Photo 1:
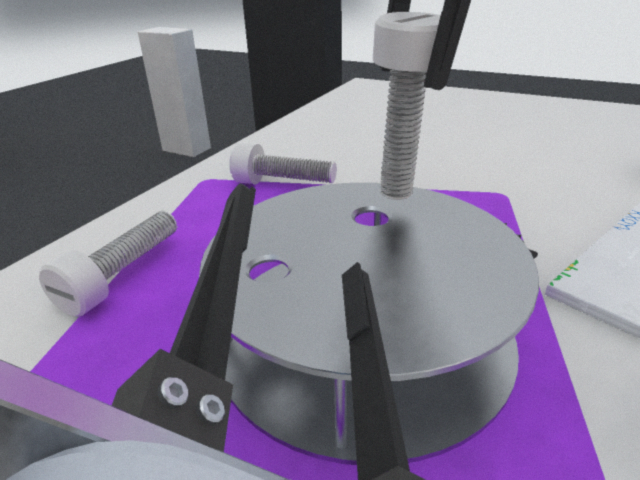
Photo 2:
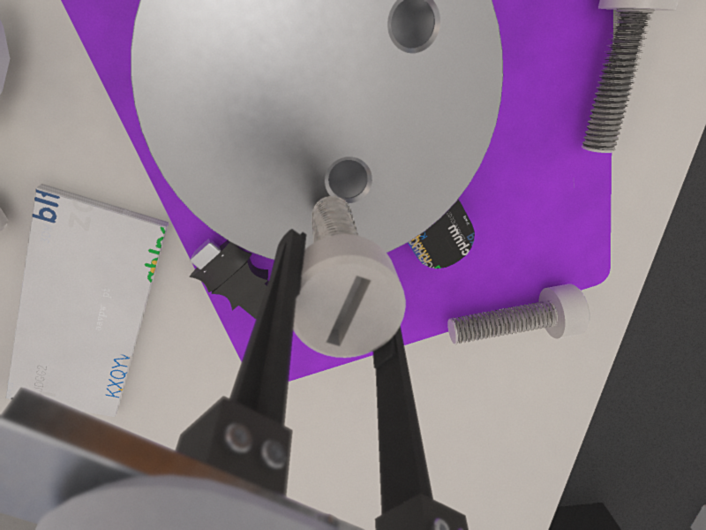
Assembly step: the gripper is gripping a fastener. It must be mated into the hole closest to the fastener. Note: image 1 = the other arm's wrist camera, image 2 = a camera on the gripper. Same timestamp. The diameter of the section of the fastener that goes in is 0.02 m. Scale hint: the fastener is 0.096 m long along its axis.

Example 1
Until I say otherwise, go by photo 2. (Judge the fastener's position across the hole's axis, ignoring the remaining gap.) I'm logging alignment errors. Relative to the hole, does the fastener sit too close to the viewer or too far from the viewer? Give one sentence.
It sits too far from the viewer.
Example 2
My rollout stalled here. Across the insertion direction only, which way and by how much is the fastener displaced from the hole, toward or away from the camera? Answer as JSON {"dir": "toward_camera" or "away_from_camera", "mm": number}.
{"dir": "away_from_camera", "mm": 9.3}
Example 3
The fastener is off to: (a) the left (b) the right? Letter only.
a
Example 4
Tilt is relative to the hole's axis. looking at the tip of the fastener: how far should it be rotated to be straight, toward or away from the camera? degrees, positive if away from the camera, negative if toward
-3°
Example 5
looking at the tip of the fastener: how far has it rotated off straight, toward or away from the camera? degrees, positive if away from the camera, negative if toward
+3°
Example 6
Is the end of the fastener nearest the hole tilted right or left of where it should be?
right
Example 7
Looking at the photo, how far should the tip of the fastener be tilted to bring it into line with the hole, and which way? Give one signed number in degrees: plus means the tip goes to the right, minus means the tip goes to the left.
-2°
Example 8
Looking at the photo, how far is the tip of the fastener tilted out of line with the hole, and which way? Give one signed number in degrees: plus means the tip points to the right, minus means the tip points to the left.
2°
